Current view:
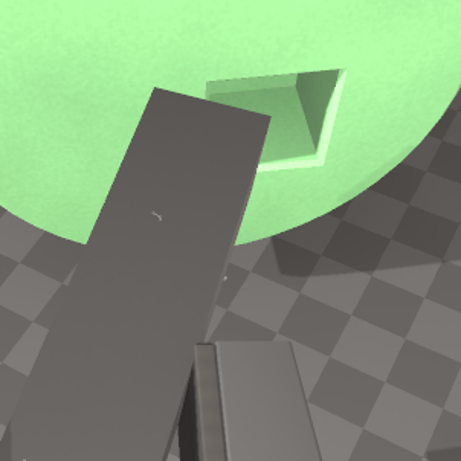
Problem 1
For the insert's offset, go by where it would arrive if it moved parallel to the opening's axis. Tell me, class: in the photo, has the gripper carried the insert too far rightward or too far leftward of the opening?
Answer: It has carried it too far leftward.
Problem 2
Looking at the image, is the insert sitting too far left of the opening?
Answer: Yes
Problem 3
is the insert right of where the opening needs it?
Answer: no
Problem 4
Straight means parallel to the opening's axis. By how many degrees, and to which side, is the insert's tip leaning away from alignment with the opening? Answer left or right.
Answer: 23 degrees, right
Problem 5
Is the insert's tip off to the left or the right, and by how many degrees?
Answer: The right, 23°
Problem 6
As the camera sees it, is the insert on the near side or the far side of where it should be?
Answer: the near side
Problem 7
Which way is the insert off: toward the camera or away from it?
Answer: Toward the camera, 7.5 mm.
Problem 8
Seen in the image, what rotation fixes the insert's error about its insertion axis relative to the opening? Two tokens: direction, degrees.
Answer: anticlockwise 4
